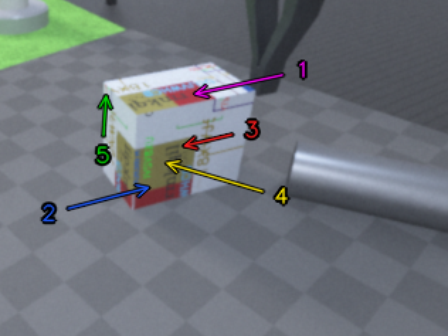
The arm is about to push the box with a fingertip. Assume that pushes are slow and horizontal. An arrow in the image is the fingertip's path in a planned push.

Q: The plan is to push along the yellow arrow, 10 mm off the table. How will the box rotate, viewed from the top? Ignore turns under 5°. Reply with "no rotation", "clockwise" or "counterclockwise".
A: counterclockwise
